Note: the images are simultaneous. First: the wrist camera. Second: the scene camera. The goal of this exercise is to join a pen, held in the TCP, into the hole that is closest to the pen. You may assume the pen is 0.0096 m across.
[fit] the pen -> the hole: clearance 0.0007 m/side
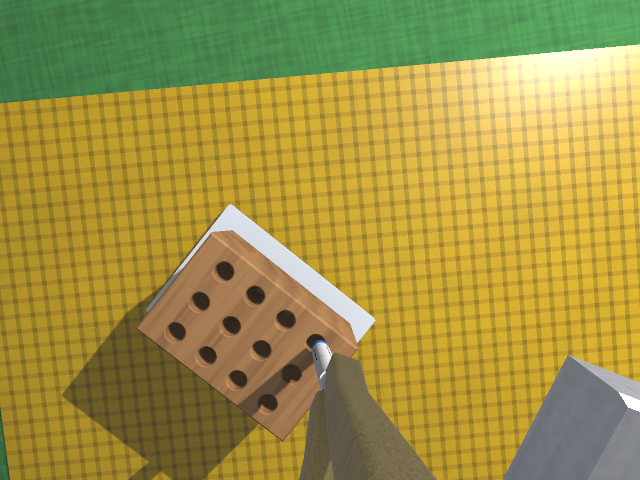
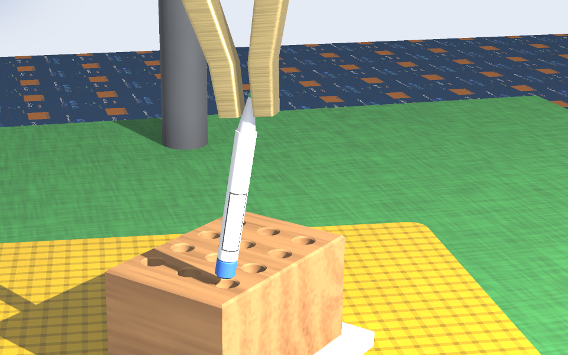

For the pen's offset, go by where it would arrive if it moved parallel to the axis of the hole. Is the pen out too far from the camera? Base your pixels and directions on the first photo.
Yes
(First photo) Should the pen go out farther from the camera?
No
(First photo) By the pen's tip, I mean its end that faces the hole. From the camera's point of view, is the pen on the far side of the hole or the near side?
The far side
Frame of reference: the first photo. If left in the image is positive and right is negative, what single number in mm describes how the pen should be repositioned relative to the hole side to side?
+2 mm
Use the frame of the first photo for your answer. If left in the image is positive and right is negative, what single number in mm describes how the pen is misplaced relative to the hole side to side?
-2 mm
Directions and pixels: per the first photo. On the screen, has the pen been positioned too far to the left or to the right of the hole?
It has been positioned too far to the right.
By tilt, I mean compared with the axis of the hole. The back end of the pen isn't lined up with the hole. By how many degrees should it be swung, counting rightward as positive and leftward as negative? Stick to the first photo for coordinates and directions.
-3°
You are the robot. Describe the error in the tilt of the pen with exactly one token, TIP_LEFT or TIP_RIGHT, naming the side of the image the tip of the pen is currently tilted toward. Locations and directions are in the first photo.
TIP_LEFT
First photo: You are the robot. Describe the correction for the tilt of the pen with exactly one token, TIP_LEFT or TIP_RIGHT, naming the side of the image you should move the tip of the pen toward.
TIP_RIGHT
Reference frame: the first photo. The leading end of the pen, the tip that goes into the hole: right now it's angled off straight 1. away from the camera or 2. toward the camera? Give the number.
1
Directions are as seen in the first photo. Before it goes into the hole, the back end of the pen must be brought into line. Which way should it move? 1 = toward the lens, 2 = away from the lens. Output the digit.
2
